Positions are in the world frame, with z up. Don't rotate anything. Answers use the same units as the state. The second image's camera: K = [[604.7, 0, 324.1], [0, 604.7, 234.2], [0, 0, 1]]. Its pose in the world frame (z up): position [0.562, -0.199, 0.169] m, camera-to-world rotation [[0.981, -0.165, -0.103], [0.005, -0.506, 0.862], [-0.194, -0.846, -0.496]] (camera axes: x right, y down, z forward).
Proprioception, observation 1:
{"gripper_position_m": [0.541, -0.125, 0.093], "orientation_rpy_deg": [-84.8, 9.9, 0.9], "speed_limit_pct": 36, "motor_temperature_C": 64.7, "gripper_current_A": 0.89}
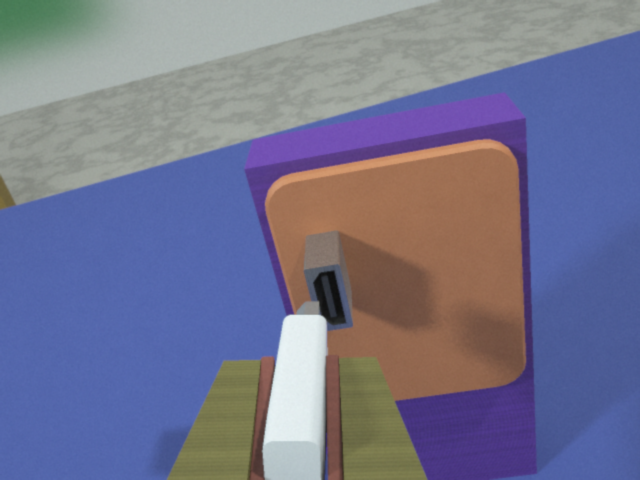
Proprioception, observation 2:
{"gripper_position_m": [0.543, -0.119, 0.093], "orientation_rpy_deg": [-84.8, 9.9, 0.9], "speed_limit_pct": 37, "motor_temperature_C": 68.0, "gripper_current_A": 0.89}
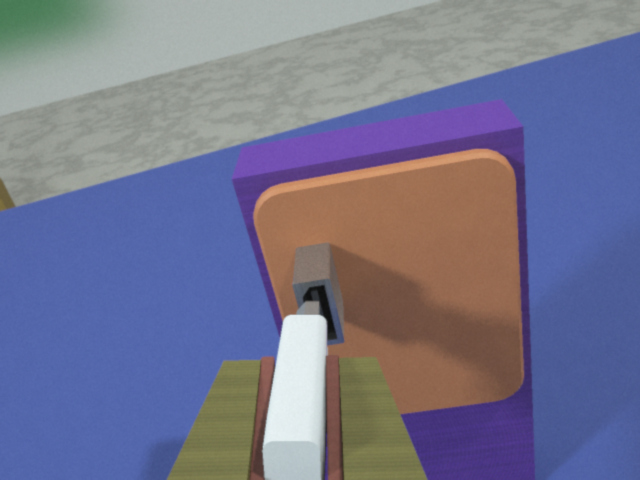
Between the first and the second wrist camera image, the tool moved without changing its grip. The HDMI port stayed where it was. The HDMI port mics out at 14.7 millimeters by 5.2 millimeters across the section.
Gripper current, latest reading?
0.89 A
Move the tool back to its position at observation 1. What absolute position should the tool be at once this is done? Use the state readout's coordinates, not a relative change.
[0.541, -0.125, 0.093]
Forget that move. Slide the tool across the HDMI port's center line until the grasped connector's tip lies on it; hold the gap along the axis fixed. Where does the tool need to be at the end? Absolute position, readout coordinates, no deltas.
[0.545, -0.119, 0.093]
